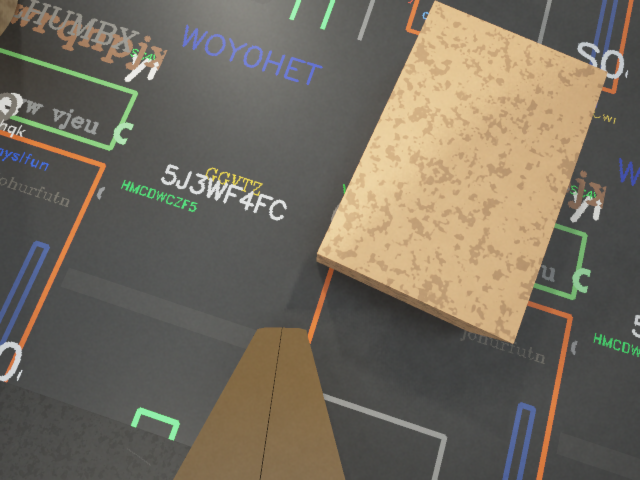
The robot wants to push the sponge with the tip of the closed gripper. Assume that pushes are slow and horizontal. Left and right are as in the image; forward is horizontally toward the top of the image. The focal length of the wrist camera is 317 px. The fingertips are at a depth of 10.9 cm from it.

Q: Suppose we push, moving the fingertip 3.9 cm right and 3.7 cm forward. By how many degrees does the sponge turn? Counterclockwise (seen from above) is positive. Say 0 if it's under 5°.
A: 0

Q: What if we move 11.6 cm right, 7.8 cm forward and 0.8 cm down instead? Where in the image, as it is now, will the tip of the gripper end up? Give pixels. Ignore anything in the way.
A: (570, 135)

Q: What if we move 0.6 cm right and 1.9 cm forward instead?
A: (301, 278)

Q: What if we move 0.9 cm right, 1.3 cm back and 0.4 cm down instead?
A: (308, 373)

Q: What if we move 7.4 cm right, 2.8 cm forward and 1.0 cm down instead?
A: (475, 257)

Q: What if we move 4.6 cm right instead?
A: (417, 335)

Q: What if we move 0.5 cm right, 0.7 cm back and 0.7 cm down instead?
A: (297, 352)
